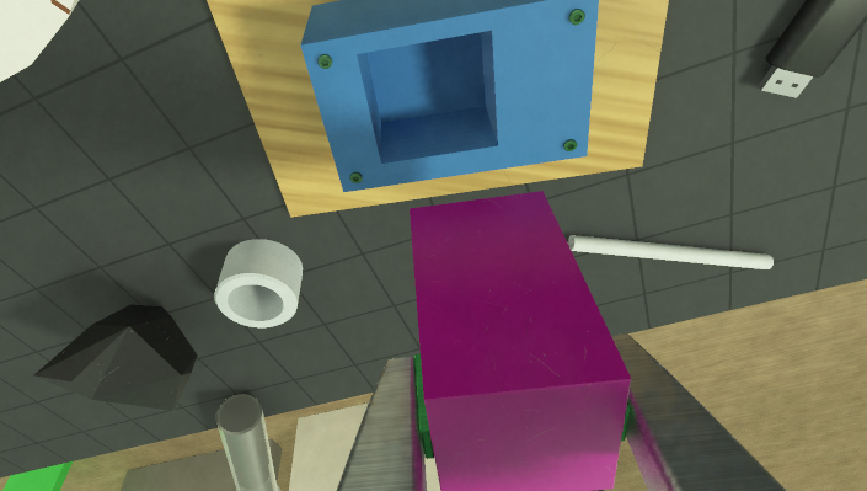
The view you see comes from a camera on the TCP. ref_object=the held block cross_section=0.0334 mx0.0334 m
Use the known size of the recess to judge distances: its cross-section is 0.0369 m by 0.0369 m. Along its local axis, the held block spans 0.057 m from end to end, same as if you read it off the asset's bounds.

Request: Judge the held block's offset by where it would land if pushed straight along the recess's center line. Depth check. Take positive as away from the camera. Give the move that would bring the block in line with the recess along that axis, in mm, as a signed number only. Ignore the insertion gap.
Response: -26.3
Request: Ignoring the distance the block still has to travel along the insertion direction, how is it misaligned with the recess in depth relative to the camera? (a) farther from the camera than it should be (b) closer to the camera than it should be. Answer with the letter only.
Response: a
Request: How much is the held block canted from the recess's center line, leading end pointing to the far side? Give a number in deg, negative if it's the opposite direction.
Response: 5.3
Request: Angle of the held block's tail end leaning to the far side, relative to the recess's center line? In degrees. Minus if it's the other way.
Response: -5.3
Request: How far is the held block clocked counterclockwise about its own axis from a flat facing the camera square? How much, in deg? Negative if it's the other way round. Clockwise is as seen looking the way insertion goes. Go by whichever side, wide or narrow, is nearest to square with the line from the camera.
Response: -7.3
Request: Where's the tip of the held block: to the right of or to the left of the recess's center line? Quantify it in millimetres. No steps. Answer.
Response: 5.7 mm right
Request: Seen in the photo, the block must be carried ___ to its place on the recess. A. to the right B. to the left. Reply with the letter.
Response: B
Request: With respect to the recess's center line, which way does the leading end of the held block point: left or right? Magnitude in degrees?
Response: 1.3 degrees left
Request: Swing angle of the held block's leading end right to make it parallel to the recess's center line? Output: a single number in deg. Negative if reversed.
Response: 1.3
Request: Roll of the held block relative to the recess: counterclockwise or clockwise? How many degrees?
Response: 1.4 degrees clockwise
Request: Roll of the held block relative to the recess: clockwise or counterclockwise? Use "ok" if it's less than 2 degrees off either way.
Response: ok
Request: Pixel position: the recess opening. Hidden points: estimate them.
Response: (431, 103)
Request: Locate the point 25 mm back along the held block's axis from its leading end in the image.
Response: (495, 318)
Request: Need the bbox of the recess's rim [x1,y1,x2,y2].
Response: [356, 30, 498, 163]
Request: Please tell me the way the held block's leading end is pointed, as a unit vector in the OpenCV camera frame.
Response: [0.00, -0.57, 0.82]
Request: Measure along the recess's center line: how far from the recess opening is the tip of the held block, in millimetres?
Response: 36.8 mm
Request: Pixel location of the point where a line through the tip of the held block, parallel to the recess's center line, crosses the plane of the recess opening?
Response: (462, 171)
